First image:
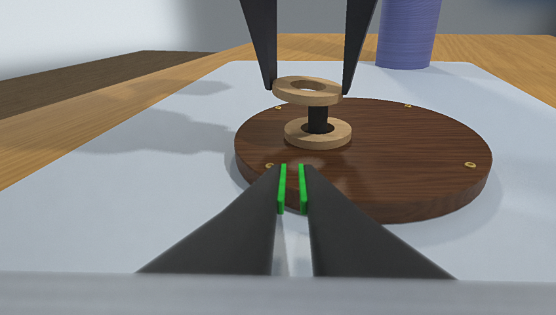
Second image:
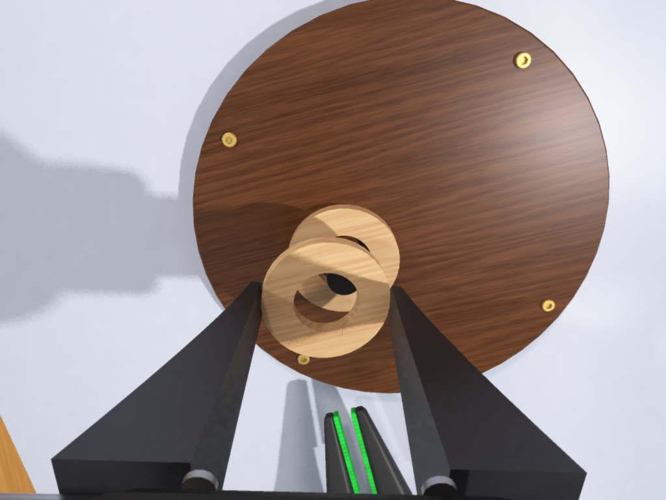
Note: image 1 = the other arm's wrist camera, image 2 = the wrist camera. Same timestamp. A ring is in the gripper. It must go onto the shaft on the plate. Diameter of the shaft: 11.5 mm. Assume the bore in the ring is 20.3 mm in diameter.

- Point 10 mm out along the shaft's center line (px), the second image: (345, 293)
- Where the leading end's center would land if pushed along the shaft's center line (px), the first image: (306, 105)
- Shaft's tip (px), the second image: (344, 279)
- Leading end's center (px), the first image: (307, 94)
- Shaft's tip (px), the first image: (318, 105)
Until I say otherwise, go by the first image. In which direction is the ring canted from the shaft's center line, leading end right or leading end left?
Left
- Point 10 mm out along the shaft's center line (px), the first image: (318, 88)
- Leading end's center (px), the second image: (325, 295)
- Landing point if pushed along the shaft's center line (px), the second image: (325, 285)
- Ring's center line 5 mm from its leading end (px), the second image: (326, 302)
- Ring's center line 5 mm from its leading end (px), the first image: (308, 85)
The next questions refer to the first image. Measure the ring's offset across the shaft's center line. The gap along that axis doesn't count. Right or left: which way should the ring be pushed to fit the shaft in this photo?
It should be pushed to the right.
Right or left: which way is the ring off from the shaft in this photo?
It's off to the left.
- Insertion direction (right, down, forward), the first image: [0.03, 0.88, 0.47]
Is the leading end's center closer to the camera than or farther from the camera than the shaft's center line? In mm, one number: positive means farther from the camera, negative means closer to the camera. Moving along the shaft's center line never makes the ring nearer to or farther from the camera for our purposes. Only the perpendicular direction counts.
-0.9
